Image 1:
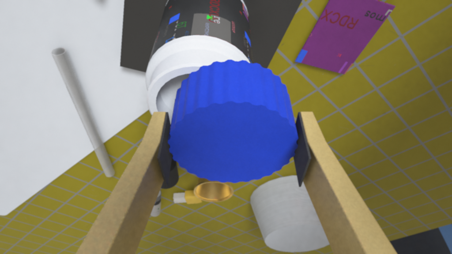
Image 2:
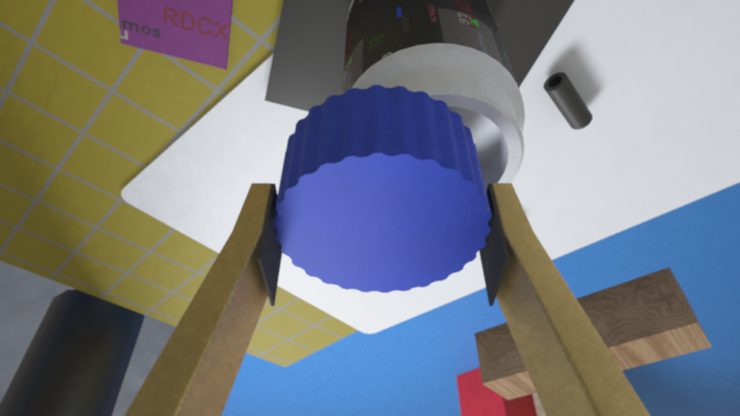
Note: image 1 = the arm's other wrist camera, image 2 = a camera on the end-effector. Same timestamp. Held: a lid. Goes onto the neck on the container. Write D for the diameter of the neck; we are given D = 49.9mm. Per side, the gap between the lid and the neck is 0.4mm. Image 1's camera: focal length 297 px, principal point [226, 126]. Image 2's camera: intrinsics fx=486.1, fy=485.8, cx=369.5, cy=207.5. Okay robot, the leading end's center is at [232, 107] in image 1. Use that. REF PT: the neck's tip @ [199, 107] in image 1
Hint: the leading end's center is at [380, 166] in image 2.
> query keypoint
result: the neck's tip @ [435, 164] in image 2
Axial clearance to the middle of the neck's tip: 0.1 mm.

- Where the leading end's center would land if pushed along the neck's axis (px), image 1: [232, 106]

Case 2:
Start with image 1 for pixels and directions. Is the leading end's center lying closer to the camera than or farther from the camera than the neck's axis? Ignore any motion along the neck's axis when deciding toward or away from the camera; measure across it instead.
Closer

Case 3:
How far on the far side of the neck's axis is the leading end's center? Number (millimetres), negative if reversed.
-1

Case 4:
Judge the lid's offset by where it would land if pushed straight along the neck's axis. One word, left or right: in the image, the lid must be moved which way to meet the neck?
left
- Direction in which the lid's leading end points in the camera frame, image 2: [0.00, -0.74, 0.67]
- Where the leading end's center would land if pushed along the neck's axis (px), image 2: [380, 165]
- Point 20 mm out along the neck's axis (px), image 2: [442, 217]
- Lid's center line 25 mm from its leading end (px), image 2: [381, 233]
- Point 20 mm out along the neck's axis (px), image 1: [196, 139]

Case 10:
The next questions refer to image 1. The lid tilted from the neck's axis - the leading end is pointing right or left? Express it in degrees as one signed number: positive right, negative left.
0
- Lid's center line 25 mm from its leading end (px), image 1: [232, 148]
